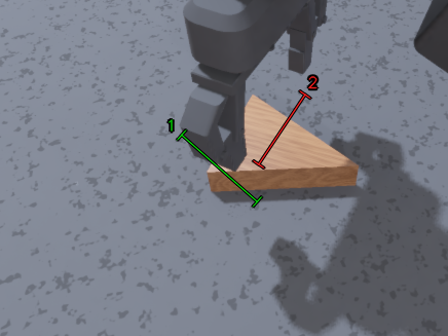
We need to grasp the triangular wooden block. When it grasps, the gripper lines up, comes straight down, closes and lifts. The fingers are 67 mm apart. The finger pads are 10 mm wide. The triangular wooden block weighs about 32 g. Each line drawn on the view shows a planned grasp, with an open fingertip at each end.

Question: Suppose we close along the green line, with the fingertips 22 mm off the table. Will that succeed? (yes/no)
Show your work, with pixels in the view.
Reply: Open fingertips: (181, 135) and (257, 201)
Way in: clear.
Between the pads: nothing. They close 3 mm short of it.
Answer: no
